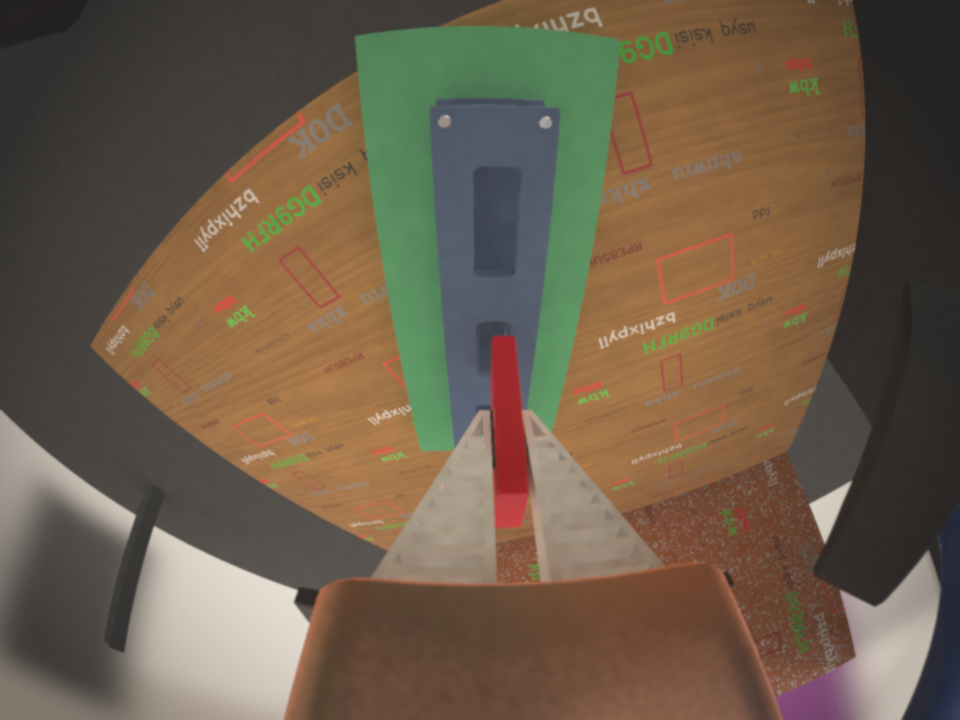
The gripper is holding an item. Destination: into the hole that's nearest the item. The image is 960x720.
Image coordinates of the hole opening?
(492, 350)
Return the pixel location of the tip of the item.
(502, 361)
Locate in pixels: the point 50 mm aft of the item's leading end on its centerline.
(506, 445)
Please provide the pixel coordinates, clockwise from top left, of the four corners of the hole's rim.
(480, 324), (507, 323), (503, 374), (480, 374)
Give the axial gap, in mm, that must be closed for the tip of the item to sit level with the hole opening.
10 mm
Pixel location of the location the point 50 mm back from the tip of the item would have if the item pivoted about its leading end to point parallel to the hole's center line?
(511, 445)
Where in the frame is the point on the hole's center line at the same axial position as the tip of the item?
(494, 364)
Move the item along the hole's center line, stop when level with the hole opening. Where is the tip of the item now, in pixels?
(500, 347)
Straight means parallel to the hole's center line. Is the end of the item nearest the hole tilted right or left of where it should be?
right
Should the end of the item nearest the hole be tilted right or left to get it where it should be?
left
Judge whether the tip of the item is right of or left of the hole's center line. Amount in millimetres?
right, 4 mm
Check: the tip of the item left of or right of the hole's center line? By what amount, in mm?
right, 4 mm
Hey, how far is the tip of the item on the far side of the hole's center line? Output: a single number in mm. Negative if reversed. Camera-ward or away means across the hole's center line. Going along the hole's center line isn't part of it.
-2
